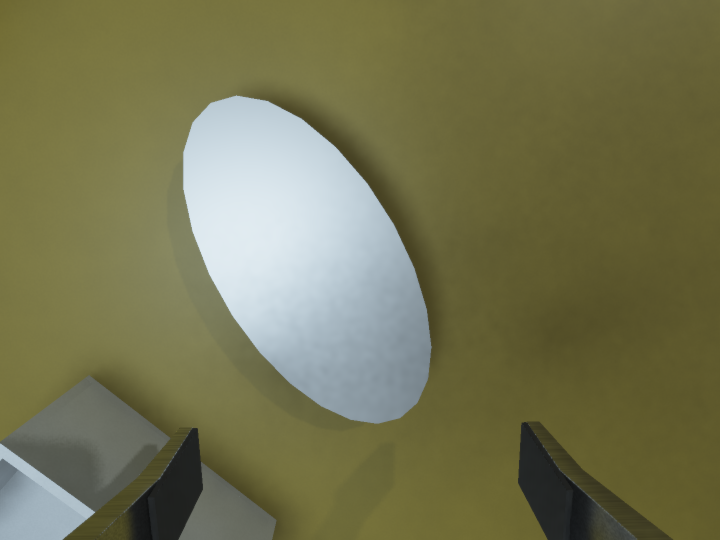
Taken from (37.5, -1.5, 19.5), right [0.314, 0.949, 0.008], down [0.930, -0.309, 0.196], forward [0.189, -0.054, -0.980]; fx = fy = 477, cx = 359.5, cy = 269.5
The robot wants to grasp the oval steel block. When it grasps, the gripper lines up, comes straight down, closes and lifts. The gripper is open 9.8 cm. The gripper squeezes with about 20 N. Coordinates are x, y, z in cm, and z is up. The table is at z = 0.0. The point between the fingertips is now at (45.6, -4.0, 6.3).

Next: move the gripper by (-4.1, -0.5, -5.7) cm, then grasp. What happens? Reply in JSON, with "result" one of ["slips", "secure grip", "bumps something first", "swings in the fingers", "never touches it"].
{"result": "swings in the fingers"}

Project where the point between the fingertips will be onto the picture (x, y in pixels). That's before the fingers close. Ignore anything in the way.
(317, 293)

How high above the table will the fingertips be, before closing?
0.6 cm
